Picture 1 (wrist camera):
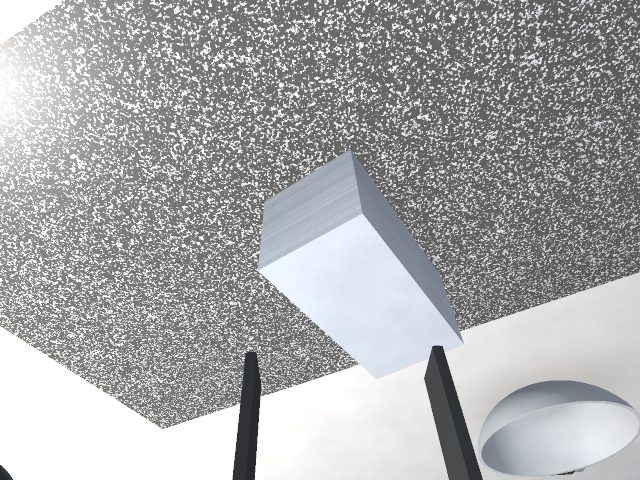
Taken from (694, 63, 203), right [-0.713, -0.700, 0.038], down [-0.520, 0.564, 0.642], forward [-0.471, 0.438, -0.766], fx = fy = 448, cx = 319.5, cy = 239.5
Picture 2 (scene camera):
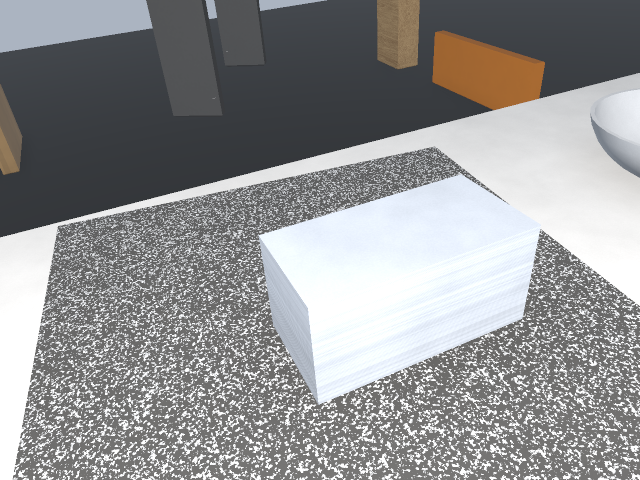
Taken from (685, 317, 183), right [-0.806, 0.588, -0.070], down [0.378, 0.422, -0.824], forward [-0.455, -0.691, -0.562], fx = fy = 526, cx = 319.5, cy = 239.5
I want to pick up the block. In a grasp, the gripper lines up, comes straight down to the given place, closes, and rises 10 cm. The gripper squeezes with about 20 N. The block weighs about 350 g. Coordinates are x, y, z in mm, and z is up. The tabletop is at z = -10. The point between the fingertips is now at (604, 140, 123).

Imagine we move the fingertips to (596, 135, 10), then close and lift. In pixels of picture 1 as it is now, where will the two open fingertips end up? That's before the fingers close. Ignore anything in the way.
(292, 176) and (394, 174)

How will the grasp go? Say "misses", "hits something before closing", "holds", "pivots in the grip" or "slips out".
slips out
